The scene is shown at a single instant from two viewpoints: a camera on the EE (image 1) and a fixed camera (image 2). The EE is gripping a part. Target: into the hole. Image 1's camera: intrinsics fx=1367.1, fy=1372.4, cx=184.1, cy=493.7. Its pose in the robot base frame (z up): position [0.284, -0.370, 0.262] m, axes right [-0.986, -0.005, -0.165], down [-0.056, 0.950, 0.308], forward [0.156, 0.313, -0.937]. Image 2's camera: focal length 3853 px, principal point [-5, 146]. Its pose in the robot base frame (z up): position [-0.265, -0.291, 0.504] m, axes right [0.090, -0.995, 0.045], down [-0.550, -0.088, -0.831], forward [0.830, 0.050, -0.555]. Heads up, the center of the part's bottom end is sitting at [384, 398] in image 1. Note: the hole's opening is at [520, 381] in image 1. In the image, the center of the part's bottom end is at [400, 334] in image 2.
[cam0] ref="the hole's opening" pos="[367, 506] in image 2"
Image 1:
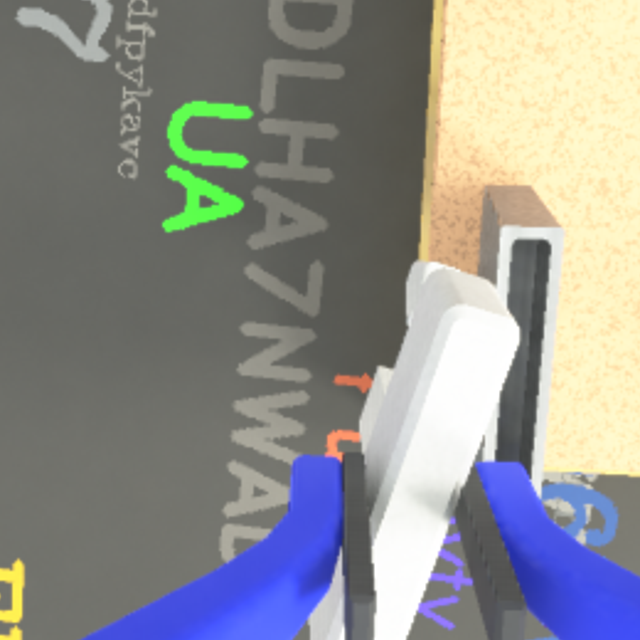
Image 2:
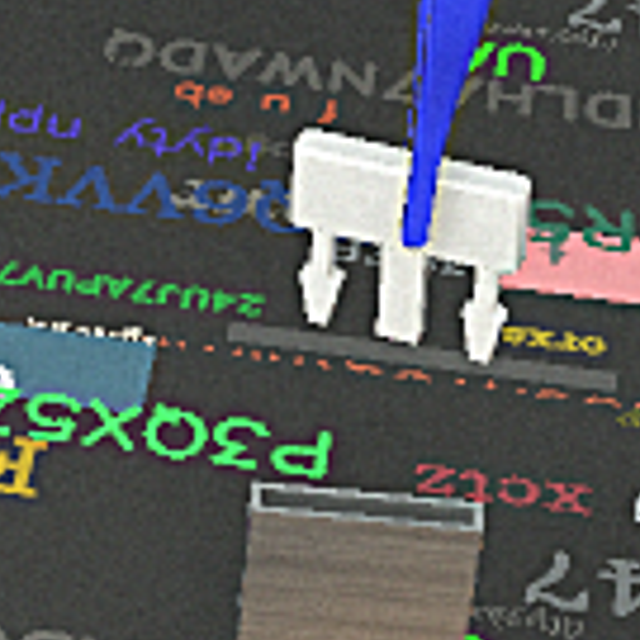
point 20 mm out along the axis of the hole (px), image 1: [530, 420]
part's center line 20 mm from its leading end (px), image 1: [396, 455]
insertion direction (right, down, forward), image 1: [0.17, -0.31, 0.94]
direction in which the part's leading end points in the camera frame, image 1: [0.08, -0.36, 0.93]
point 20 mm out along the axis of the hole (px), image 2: [378, 416]
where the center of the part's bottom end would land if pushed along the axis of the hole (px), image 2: [385, 447]
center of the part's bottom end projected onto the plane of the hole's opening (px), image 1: [390, 352]
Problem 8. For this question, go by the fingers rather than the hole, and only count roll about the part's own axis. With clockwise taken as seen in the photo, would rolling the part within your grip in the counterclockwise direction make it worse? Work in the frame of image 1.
No
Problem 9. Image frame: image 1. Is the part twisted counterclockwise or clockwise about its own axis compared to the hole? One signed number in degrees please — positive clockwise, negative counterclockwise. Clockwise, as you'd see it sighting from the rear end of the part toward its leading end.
+16
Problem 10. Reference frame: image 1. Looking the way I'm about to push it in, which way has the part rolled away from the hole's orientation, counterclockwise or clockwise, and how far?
Clockwise, 16°.
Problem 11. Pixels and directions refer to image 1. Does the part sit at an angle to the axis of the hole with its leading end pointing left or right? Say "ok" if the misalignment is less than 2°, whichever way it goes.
left
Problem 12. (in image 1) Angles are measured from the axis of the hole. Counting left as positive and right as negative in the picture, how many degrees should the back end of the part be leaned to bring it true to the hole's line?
5°
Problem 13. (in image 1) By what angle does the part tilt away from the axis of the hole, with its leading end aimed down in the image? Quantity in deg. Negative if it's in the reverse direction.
-3
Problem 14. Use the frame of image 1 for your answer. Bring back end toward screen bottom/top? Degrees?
Toward screen top, 3°
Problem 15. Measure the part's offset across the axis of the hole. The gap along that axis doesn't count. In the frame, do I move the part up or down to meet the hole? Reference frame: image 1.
down
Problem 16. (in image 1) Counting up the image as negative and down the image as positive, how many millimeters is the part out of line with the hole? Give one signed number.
-3.3 mm
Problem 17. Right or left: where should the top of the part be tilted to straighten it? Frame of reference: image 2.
right
